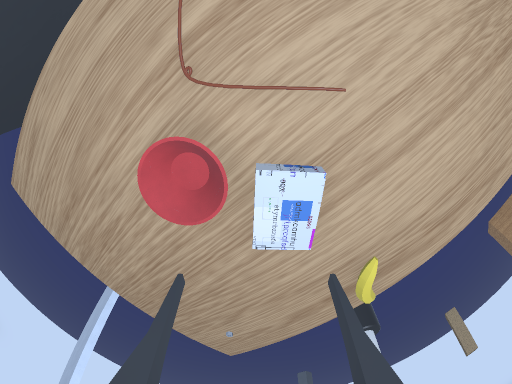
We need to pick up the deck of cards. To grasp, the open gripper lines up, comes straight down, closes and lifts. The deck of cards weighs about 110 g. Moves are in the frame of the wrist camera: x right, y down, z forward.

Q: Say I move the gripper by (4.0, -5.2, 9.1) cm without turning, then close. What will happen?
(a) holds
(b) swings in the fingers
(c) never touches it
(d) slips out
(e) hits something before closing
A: a
